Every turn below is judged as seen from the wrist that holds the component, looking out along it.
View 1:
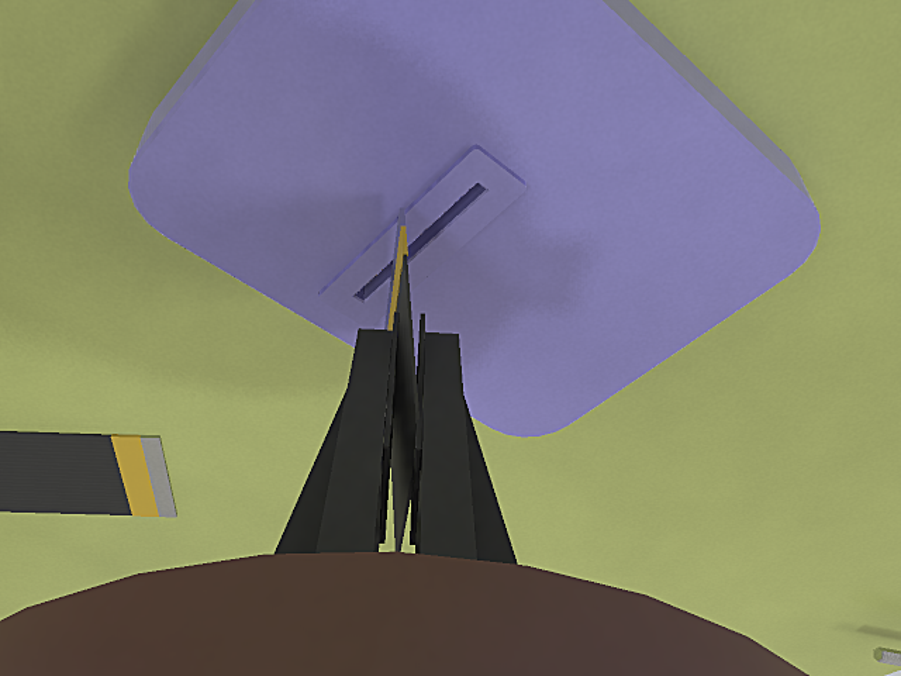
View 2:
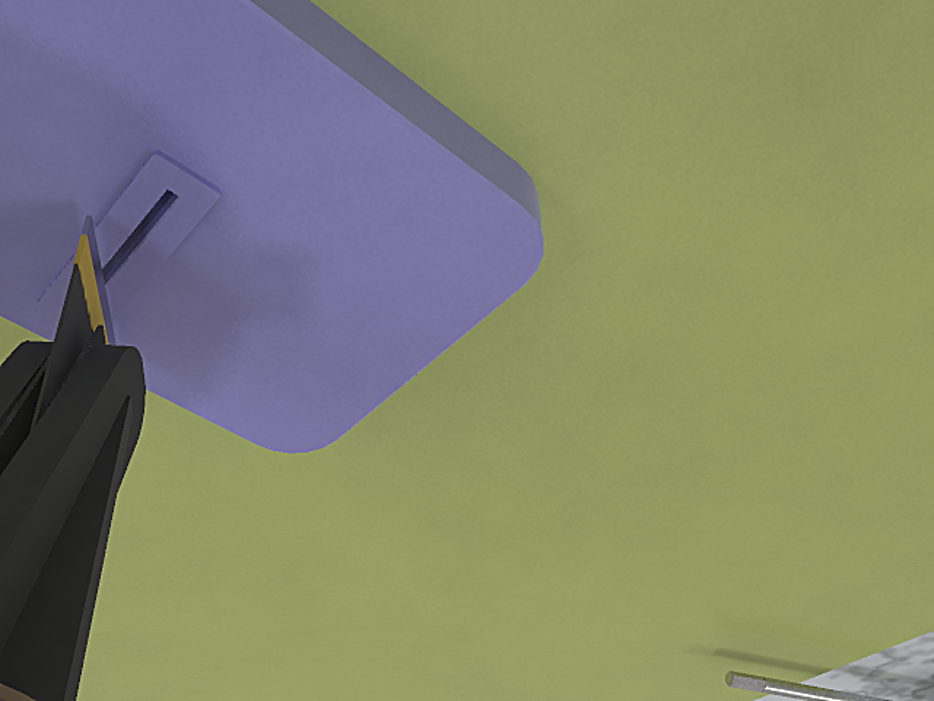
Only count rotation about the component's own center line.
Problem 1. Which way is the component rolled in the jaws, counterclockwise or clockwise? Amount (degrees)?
4° clockwise

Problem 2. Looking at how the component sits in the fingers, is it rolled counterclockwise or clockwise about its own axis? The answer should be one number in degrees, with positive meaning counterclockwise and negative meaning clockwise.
-4
